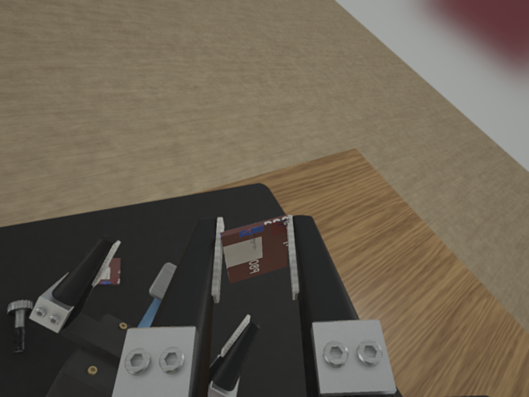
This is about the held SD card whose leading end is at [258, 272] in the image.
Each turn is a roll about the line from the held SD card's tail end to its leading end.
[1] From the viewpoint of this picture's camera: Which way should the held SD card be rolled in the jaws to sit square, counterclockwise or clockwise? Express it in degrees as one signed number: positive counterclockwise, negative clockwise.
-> -17

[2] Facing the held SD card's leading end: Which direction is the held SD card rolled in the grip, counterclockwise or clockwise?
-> clockwise
